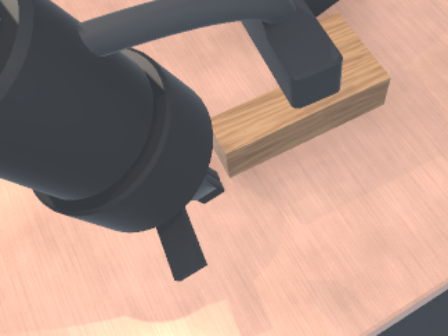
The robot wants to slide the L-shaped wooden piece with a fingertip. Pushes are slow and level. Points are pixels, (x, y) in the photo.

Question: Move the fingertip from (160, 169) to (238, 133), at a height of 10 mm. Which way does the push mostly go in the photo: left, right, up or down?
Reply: right

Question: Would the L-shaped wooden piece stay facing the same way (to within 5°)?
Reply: Yes
